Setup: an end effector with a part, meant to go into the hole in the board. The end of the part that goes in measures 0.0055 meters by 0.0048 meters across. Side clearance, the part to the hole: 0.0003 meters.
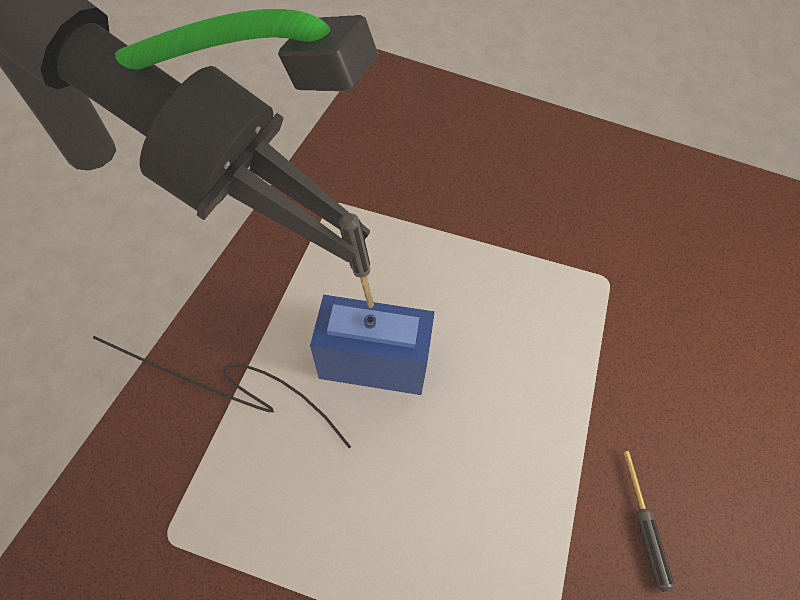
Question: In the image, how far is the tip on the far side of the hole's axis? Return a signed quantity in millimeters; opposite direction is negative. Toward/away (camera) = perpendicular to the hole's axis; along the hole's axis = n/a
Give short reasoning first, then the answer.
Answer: Tip at (370, 305), hole at (370, 319)
Gap along the axis ≈ 24.6 mm
Pushed straight in, it lands at (371, 319)
Its miss has a component of 0.2 px away from the camera
Scale that way ≈ 1.02 px/mm
Offset = 0.2 / 1.02 = 0.2 mm
So: 0.2

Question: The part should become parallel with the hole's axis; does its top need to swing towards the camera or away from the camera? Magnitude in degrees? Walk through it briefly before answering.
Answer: If it were straight, the part would be seen about 29° from end-on
It's seen about 30° from end-on
Its top leans 30 - 29 = 1° away from the camera, so its tip points towards the camera
So: towards, 1°

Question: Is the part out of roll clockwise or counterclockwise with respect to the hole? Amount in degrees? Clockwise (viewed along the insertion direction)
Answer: Hard to tell from this view: somewhere between 43° clockwise and 1° clockwise. I'd look again from closer, or from another side.

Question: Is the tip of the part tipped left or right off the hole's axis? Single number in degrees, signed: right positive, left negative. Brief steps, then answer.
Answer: Tip at (370, 305)
50 mm back along its center line: (362, 273)
If it were straight, that would be at (369, 273)
The difference has a component of 7.3 px left
At about 1.33 px/mm, that's 7.3 / 1.33 = 5.5 mm
Its top leans asin(5.5 / 50) = 6° that way, so its tip points right
So: 6

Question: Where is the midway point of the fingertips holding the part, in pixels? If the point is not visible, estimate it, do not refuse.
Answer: (359, 247)

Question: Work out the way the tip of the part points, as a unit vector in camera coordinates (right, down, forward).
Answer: [0.08, 0.49, 0.87]

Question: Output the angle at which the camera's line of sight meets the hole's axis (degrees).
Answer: 28°

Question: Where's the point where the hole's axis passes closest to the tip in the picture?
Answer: (369, 305)
